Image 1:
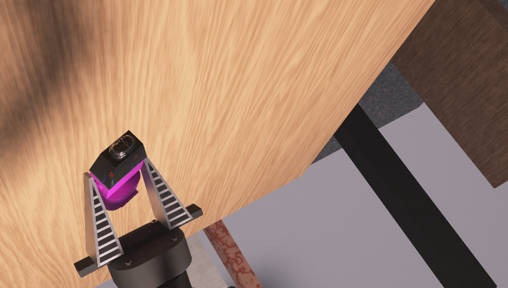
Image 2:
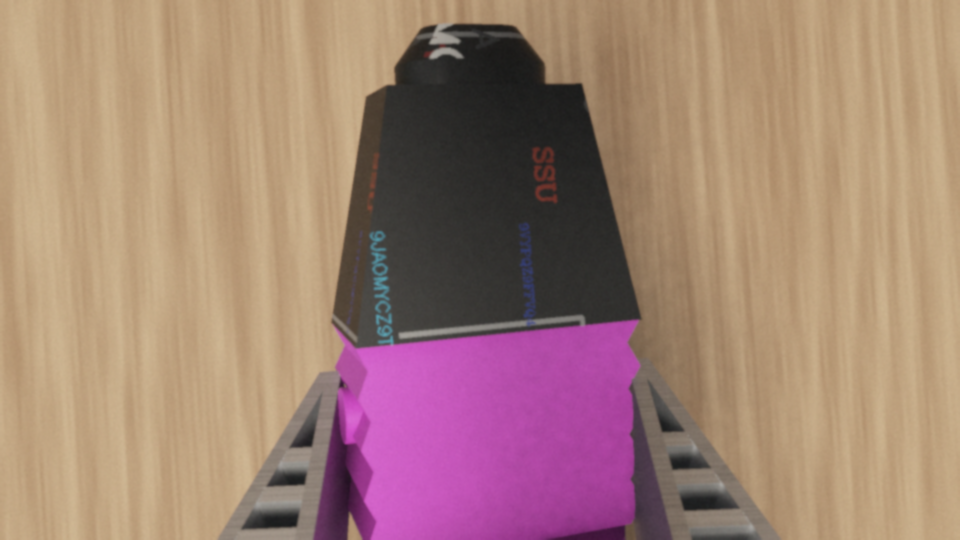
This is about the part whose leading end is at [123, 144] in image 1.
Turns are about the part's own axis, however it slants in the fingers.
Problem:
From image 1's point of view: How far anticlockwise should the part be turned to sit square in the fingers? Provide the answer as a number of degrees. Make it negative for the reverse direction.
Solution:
-17.9
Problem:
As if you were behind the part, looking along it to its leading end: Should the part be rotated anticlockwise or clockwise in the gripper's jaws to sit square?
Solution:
anticlockwise
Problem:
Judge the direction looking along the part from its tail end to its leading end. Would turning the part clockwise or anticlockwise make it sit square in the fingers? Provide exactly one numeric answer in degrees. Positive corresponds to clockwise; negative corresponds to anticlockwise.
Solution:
-17.9
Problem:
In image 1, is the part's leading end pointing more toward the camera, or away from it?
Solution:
toward
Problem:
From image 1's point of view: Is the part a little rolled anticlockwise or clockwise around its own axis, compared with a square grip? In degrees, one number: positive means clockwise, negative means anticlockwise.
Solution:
-17.9
